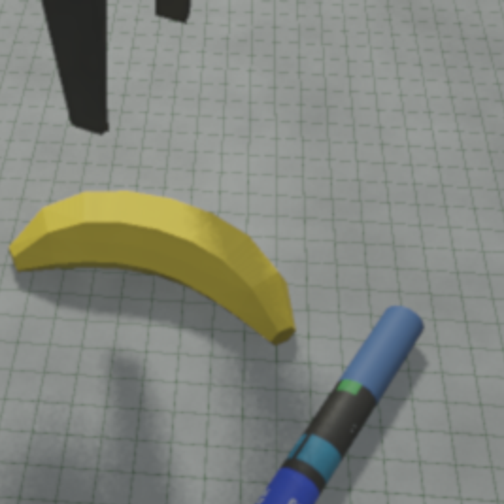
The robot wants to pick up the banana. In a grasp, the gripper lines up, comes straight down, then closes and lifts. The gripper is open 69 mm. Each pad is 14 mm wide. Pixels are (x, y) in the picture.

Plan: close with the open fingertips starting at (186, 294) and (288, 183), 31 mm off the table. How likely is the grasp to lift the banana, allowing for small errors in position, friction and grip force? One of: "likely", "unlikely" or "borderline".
unlikely
